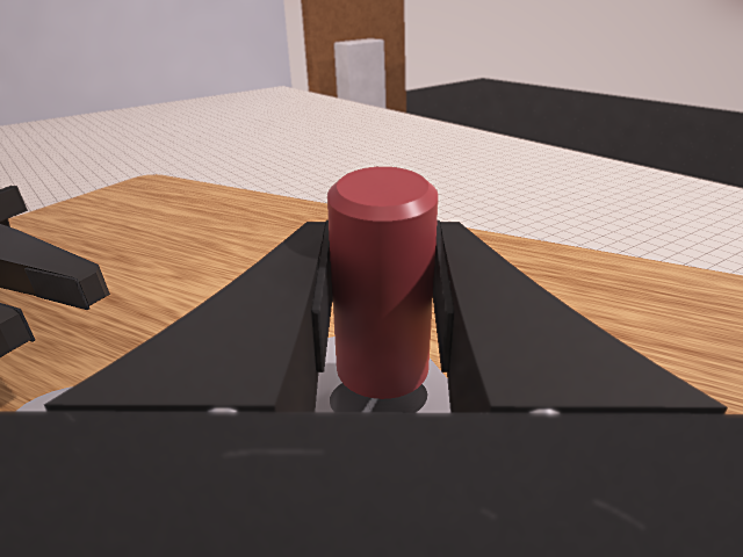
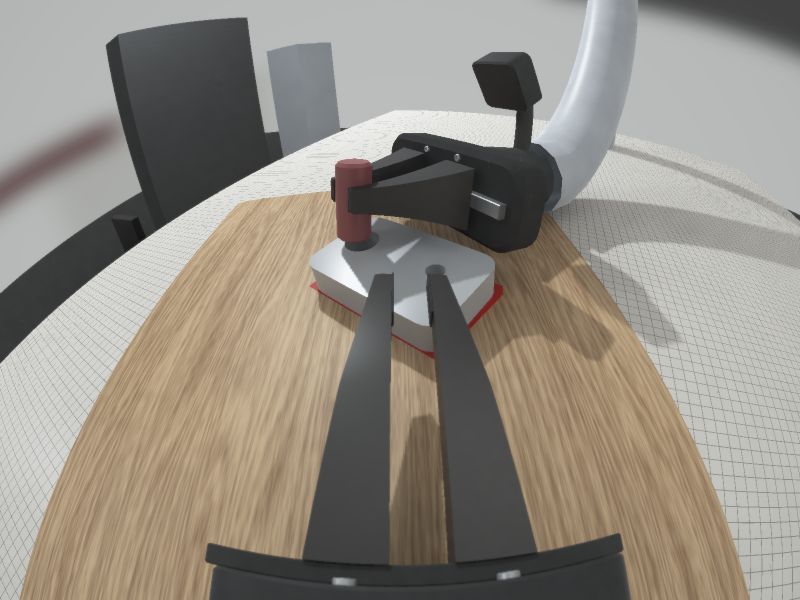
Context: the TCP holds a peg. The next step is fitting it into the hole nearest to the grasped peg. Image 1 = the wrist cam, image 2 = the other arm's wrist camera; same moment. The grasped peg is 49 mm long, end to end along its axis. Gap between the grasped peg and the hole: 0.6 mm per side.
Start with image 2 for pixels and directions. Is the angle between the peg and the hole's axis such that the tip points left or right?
Left
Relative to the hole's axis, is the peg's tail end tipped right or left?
Right
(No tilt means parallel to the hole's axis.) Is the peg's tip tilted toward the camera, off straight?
Yes.
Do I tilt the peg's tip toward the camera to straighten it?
No.
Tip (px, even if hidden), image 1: x=382, y=371
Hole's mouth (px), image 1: x=378, y=396
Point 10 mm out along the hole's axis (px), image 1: x=375, y=358
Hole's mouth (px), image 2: x=362, y=240
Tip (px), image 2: x=354, y=237
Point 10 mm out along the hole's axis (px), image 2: x=359, y=227
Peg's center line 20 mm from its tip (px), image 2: x=353, y=207
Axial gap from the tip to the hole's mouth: 4.1 mm
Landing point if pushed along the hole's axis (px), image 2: x=355, y=242
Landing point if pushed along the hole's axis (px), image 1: x=383, y=386
